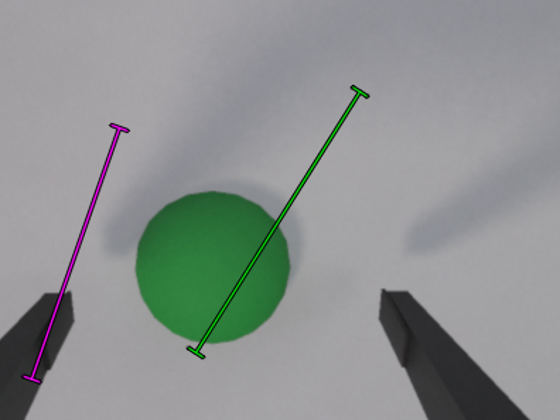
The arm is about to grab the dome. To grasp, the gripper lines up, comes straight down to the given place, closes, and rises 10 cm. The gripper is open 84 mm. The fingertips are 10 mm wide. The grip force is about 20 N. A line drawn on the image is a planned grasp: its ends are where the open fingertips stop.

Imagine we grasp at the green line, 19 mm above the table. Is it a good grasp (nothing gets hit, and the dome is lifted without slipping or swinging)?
No.
